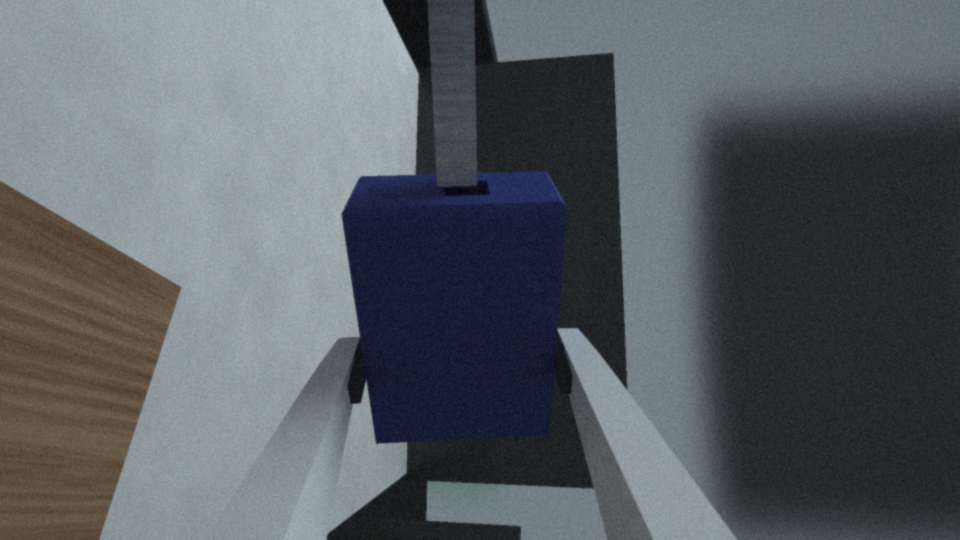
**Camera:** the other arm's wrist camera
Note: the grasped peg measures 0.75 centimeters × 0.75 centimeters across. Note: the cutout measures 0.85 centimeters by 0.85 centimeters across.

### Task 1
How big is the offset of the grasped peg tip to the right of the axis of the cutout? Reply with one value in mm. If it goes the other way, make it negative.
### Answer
-2

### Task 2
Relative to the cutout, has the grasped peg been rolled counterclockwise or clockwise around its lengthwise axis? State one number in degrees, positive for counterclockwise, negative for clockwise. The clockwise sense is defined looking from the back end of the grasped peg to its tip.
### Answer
-1

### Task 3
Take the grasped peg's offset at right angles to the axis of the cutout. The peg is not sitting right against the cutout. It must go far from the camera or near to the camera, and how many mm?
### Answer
Near to the camera, by 2 mm.

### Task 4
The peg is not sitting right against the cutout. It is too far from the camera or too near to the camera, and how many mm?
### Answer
Too far from the camera, by 2 mm.
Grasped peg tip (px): (457, 181)
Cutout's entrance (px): (466, 187)
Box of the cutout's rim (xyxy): [444, 180, 490, 196]
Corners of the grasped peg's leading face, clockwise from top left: (438, 176), (475, 176), (477, 187), (437, 188)
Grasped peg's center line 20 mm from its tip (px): (453, 71)
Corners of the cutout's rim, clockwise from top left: (444, 181), (486, 180), (490, 194), (444, 196)
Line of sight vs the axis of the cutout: 71°
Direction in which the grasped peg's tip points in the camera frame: [0.01, 0.89, 0.45]
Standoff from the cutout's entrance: 1 mm
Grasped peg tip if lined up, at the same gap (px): (466, 184)
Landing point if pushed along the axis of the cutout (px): (457, 185)
